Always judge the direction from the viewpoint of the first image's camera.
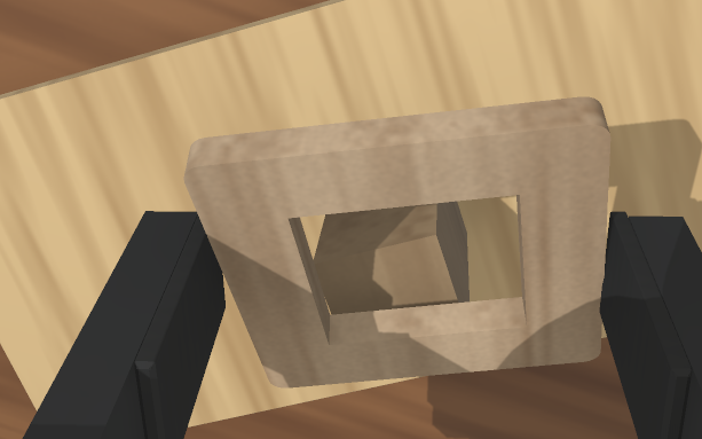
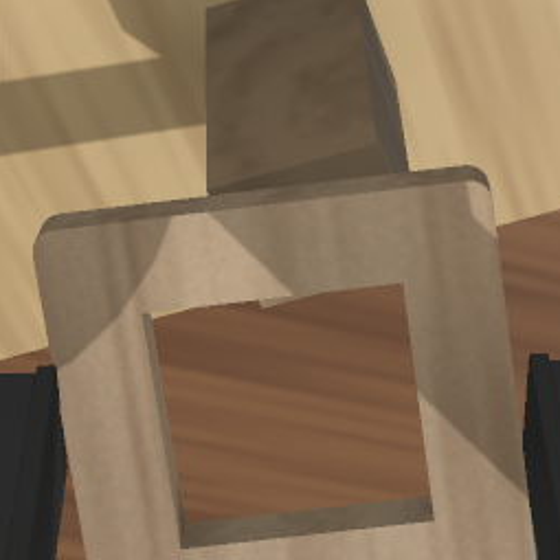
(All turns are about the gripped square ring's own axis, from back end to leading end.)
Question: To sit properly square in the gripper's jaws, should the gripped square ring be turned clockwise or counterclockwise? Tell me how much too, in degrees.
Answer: 7° clockwise

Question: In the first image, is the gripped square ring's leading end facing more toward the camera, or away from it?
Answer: Away

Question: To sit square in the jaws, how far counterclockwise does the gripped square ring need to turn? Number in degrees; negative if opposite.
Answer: -7
